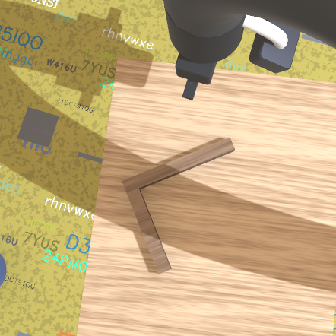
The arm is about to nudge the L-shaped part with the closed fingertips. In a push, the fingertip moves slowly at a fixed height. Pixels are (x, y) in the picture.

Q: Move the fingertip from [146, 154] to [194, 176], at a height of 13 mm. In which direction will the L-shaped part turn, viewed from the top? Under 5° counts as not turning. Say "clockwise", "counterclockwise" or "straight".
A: clockwise
